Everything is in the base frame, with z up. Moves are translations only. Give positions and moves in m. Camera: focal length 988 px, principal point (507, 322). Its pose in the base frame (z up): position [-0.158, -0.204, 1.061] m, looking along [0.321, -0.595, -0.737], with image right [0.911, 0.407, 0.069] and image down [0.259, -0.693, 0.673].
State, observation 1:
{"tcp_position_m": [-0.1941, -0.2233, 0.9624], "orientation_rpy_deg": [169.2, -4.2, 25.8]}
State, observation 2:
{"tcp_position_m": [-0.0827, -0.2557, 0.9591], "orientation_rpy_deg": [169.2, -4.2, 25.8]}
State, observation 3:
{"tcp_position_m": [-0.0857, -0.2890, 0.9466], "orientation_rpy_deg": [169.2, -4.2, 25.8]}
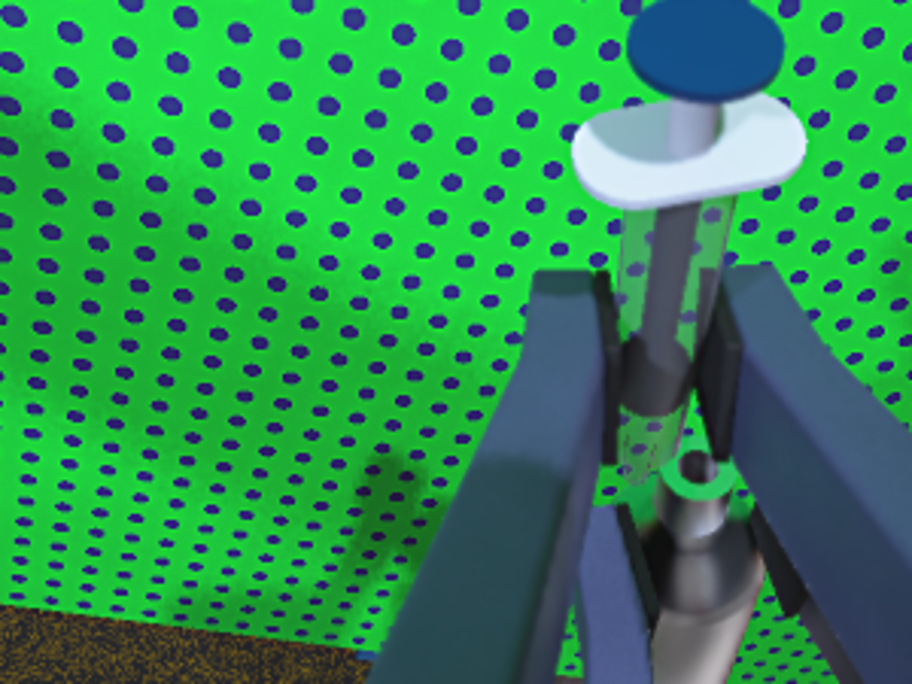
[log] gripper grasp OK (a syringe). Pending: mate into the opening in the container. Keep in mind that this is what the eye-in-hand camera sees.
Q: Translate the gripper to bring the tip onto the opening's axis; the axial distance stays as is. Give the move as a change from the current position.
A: [0.0110, 0.0056, -0.0010]

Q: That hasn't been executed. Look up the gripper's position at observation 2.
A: [-0.0827, -0.2557, 0.9591]

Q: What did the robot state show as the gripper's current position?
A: [-0.0857, -0.2890, 0.9466]
